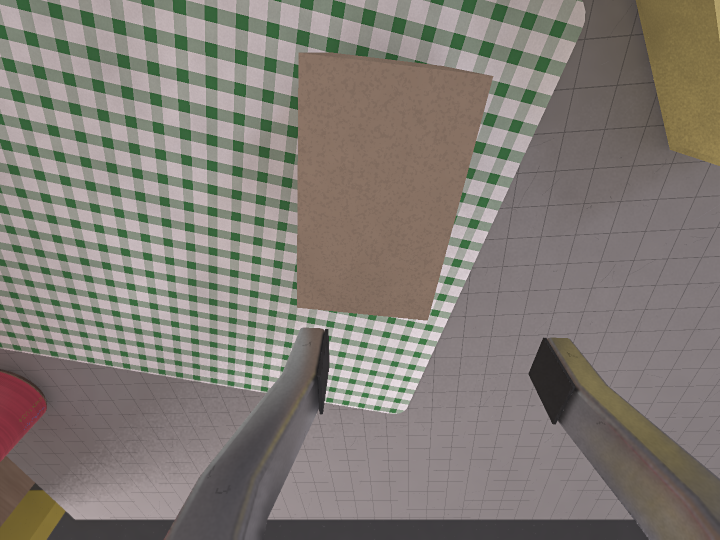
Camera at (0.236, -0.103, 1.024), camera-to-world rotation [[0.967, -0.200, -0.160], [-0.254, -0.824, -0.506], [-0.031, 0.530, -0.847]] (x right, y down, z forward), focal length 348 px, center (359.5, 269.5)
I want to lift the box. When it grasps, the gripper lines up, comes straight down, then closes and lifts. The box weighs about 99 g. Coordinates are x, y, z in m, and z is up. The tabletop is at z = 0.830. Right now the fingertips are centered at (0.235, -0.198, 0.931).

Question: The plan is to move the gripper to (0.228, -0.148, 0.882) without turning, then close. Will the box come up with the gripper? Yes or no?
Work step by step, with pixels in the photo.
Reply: Open fingertips: (288, 179) and (469, 185)
Their height above the table: 0.052 m
Way in: clear.
The fingers overlap it by 0.030 m from their tips.
Width at the pads: 0.055 m
Once gripped, the pads press on it head-on.
Weight: about 99 g
Center of mass: (375, 177), 0.002 m horizontally from the middle of where it's gripped
The pads can hold that.
Answer: Yes
